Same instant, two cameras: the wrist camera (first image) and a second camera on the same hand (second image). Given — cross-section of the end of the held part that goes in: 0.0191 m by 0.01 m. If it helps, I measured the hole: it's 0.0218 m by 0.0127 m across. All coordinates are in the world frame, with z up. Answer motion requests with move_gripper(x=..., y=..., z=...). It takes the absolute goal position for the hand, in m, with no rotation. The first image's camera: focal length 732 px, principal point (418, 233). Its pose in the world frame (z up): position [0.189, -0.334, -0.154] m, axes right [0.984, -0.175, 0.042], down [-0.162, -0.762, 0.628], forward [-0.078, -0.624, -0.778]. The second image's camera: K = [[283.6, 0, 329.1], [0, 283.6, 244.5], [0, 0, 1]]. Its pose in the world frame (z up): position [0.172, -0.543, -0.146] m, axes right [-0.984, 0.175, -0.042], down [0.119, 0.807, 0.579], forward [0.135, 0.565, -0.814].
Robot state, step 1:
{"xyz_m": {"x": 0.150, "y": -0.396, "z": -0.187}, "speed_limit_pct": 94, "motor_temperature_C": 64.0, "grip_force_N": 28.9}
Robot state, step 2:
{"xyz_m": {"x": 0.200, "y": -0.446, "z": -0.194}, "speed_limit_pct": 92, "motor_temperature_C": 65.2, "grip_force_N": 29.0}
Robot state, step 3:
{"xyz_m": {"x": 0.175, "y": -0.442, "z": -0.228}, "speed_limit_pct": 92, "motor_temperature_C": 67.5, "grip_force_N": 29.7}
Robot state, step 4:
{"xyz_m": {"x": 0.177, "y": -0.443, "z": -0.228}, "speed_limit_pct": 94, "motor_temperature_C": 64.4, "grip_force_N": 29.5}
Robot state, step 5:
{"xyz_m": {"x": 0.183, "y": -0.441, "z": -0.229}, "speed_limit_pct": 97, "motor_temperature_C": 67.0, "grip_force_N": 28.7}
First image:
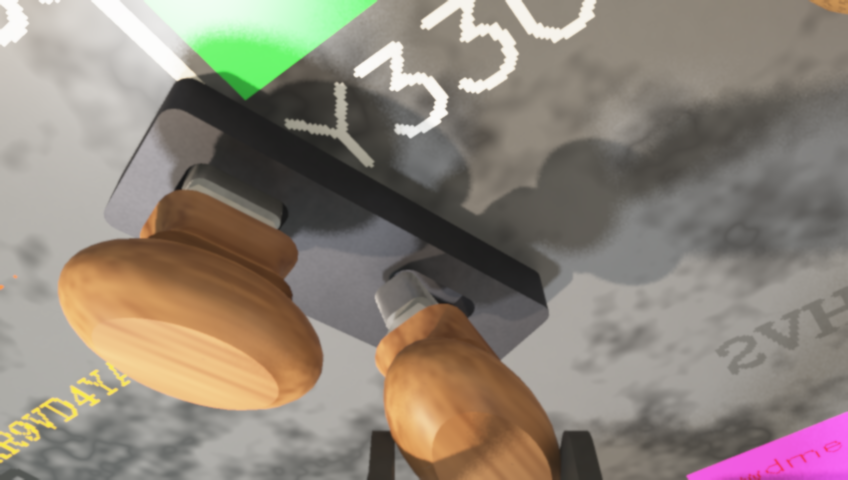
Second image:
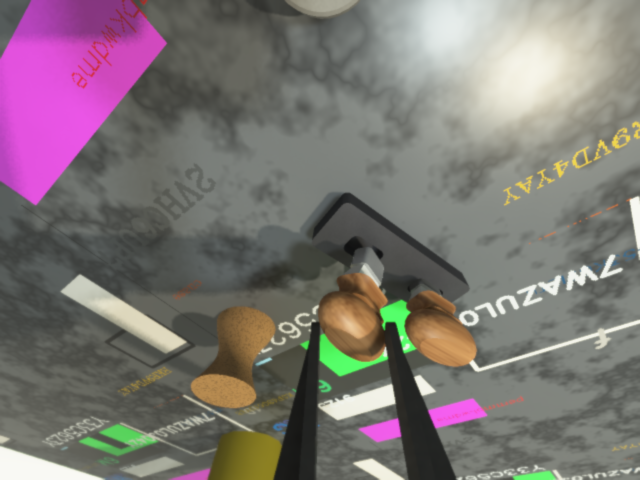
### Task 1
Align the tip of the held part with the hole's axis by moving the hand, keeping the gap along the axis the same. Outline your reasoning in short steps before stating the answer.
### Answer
Now at {"x": 0.183, "y": -0.441, "z": -0.229}
Move by {"x": 0.003, "y": -0.003, "z": 0.000}
x: 0.183 + 0.003 = 0.186
y: -0.441 - 0.003 = -0.444
z: -0.229 + 0.000 = -0.229
=> move_gripper(x=0.186, y=-0.444, z=-0.229)
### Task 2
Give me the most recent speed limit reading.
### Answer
97%
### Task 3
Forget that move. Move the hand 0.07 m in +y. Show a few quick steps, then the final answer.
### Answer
Now at {"x": 0.183, "y": -0.441, "z": -0.229}
Move by {"x": 0.000, "y": 0.070, "z": 0.000}
x: 0.183 + 0.000 = 0.183
y: -0.441 + 0.070 = -0.371
z: -0.229 + 0.000 = -0.229
=> move_gripper(x=0.183, y=-0.371, z=-0.229)
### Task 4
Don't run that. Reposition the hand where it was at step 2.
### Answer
move_gripper(x=0.200, y=-0.446, z=-0.194)
